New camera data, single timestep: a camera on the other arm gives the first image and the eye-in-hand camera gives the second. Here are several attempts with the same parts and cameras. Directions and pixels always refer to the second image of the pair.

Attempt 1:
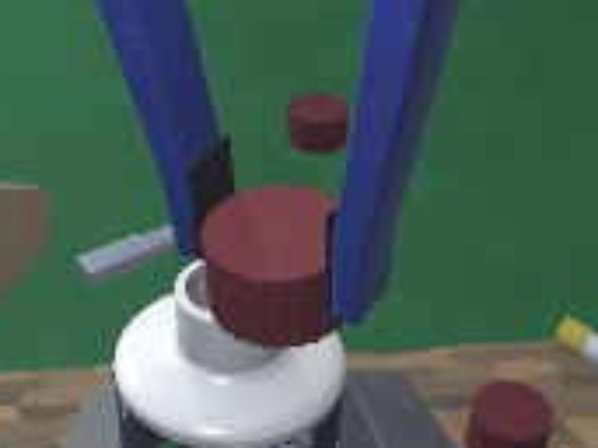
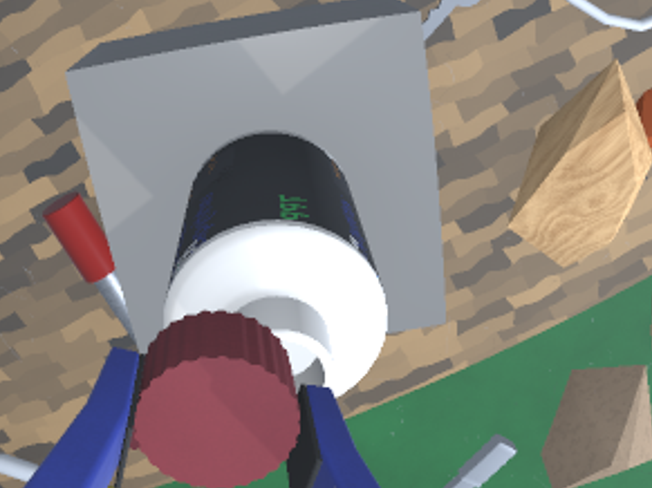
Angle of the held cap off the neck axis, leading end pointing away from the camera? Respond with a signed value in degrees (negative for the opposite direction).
+4
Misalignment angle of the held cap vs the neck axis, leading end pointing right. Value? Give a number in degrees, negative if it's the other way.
-3
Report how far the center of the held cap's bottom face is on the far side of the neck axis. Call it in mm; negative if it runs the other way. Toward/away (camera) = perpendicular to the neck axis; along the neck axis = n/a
-3.6
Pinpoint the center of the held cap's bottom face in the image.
[216, 375]

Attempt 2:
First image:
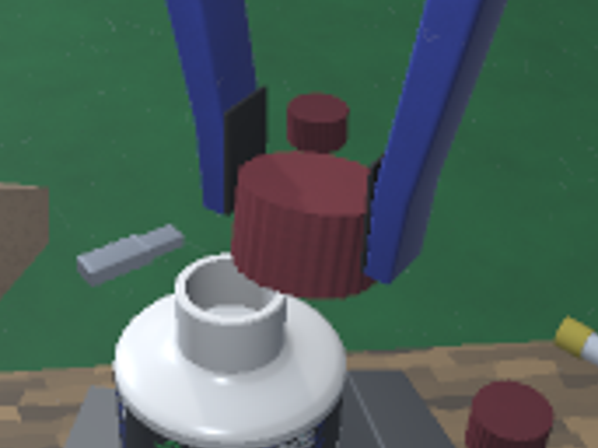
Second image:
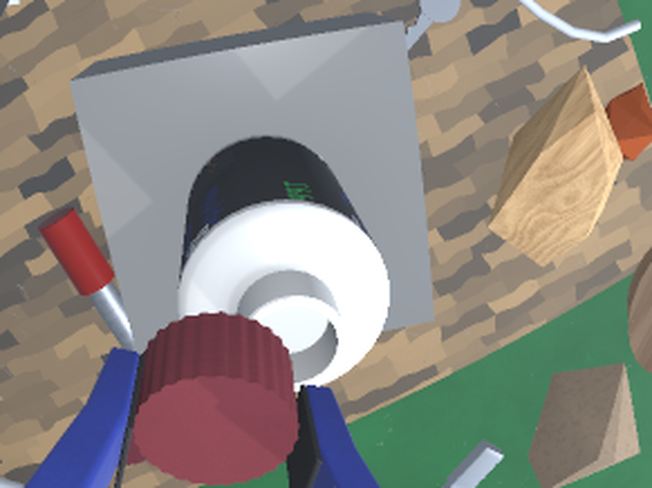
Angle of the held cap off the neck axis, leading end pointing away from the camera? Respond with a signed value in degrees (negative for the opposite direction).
-11
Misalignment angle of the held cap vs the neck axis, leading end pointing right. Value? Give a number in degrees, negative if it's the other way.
+2
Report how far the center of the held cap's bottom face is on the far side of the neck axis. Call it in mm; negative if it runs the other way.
-4.5
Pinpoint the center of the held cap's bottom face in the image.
[216, 370]

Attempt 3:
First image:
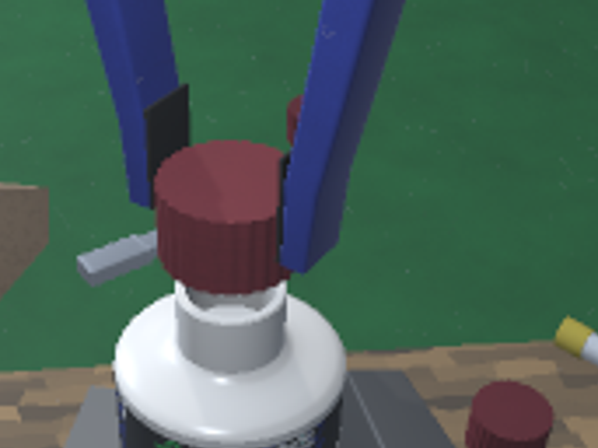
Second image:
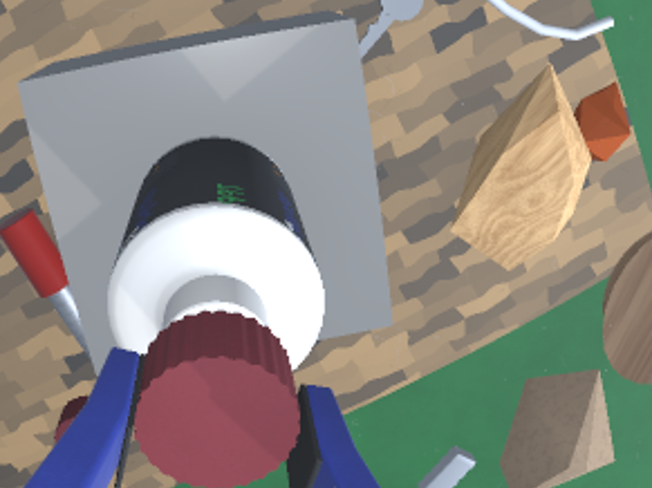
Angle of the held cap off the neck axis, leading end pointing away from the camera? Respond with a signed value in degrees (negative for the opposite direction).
0
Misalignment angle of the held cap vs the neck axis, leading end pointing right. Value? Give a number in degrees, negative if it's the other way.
0
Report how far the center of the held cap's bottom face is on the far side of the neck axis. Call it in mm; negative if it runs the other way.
-0.3
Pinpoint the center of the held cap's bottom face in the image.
[216, 375]

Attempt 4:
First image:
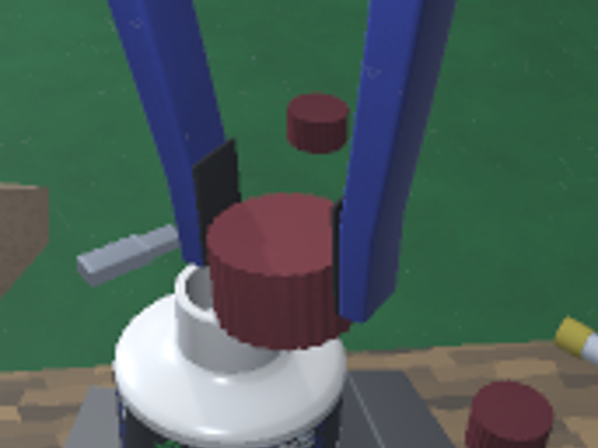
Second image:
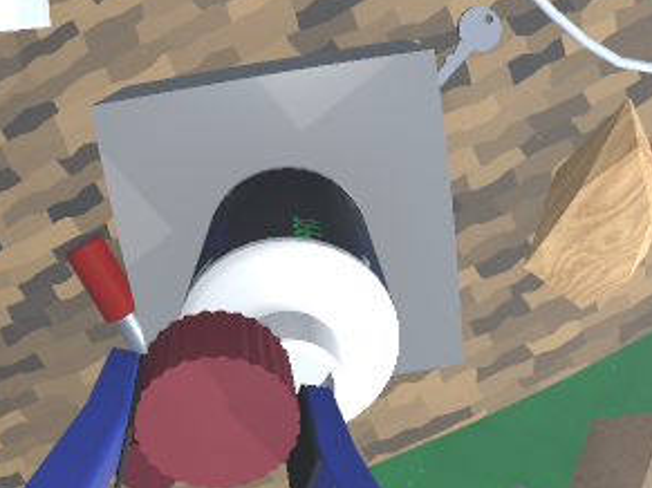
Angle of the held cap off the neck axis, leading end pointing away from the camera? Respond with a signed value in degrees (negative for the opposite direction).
-2
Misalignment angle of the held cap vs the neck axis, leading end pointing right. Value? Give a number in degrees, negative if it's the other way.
-6
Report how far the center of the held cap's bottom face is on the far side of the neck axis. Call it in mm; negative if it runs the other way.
-4.8
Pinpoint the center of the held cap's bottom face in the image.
[216, 375]

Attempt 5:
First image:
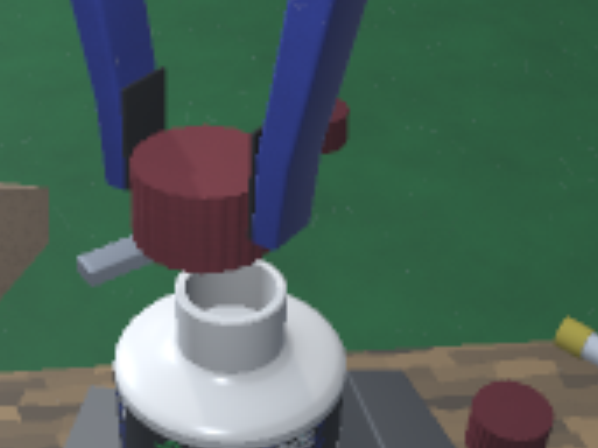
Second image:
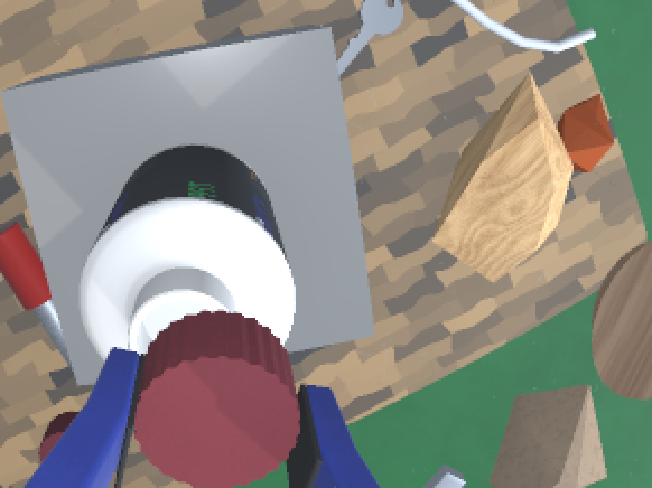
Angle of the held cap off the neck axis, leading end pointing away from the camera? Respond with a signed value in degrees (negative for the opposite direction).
-3
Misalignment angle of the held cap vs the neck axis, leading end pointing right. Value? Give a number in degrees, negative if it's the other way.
0
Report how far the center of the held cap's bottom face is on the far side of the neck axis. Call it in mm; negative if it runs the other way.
+2.2
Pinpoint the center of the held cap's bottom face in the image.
[216, 375]
